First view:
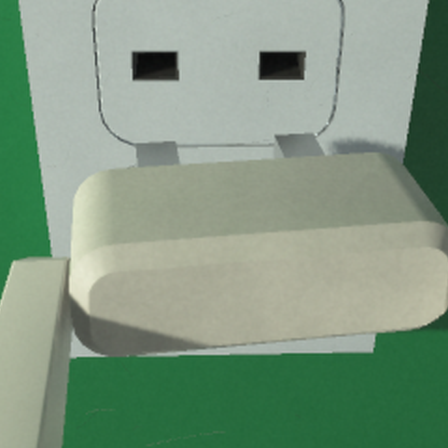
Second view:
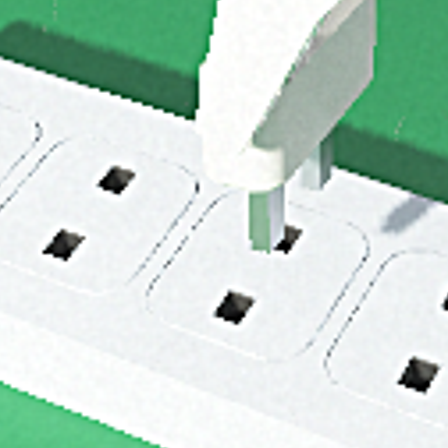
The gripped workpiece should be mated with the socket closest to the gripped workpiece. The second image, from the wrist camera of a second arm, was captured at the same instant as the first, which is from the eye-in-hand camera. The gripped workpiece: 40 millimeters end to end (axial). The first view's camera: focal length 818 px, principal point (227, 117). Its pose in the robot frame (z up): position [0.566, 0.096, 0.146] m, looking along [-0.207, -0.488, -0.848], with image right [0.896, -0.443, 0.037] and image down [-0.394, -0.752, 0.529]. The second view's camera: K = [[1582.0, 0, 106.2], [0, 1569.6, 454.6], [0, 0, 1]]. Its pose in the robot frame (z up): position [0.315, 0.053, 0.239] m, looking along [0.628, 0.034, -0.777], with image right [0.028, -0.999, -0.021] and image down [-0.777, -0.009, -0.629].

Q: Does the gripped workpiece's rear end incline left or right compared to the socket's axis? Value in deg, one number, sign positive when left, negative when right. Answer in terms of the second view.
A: 5

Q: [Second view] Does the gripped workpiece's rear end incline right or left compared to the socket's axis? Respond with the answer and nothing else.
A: Left

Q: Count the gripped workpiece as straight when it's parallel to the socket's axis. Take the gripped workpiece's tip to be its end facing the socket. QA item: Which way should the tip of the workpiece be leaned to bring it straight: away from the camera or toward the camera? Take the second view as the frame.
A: The tip should be leaned 9° away from the camera.

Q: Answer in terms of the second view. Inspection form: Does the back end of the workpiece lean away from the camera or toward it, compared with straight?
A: The back end leans 9° away from the camera.

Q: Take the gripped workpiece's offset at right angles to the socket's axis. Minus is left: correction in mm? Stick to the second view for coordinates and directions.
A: -5.4 mm

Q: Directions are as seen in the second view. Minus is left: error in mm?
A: 5.4 mm

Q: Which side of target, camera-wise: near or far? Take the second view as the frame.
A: Near.

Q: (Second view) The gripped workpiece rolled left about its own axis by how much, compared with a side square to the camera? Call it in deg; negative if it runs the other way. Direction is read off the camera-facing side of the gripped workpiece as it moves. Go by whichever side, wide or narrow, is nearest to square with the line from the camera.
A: 25

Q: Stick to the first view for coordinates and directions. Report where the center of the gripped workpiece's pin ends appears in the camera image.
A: (224, 148)

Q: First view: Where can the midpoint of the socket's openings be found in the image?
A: (218, 65)

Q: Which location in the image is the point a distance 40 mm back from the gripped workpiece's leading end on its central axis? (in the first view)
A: (273, 299)

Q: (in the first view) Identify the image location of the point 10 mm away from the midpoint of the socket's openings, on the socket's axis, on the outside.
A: (220, 95)

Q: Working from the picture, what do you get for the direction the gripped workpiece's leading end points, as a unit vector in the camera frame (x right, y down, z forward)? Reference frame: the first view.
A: [-0.14, -0.40, 0.90]

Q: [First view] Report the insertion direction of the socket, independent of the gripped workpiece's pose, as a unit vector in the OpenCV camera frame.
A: [-0.04, -0.53, 0.85]

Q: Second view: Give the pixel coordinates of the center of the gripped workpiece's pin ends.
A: (292, 213)

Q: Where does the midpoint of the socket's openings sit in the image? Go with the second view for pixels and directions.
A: (259, 271)

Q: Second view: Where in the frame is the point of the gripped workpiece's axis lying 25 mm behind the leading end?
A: (291, 94)

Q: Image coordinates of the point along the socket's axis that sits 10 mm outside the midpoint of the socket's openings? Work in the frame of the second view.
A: (261, 234)

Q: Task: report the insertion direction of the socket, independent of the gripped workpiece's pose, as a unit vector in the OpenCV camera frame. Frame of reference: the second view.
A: [0.02, 0.63, 0.78]

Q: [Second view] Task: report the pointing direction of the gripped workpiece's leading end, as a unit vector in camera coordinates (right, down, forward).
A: [0.09, 0.74, 0.67]

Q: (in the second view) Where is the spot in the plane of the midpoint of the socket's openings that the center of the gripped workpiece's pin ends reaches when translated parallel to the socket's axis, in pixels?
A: (286, 279)

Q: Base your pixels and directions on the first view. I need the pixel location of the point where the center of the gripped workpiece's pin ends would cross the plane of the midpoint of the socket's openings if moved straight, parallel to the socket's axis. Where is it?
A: (221, 93)

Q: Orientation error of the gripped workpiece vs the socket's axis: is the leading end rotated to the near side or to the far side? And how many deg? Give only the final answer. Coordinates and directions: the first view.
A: Far side, 8°
